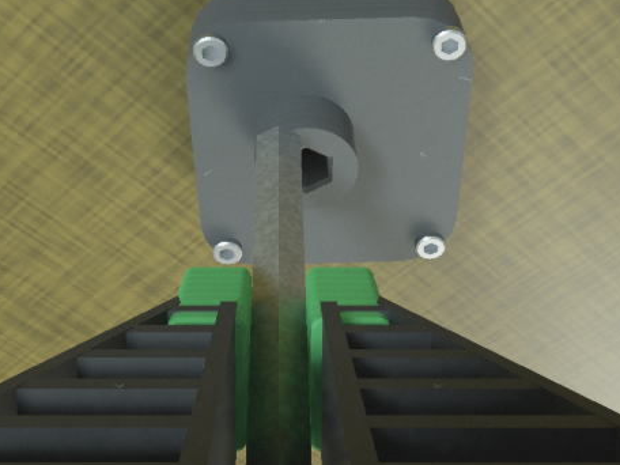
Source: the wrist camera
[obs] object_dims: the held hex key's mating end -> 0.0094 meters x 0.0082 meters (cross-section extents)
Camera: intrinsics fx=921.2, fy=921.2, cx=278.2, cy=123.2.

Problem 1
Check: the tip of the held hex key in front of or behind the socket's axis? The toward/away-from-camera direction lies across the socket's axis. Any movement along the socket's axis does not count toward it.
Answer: In front
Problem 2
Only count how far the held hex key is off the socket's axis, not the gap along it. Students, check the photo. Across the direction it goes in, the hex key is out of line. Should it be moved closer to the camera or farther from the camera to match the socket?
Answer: Farther
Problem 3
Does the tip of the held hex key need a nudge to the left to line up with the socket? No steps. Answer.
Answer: No
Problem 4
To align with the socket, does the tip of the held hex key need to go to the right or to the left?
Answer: Right
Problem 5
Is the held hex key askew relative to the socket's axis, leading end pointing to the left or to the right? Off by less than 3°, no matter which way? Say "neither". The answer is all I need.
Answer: neither
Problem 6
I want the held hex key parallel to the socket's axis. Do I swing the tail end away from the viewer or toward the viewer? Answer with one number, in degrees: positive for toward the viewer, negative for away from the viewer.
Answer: -2
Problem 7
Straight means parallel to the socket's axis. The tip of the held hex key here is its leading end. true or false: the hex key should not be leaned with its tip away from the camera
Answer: true
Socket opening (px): [306, 170]
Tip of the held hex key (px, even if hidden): [278, 144]
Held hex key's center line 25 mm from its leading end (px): [278, 229]
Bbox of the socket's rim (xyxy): [283, 151, 328, 188]
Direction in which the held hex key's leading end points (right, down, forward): [0.00, -0.55, 0.83]
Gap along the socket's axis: 1.4 mm
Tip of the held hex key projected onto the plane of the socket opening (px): [278, 139]
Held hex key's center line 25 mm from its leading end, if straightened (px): [280, 232]
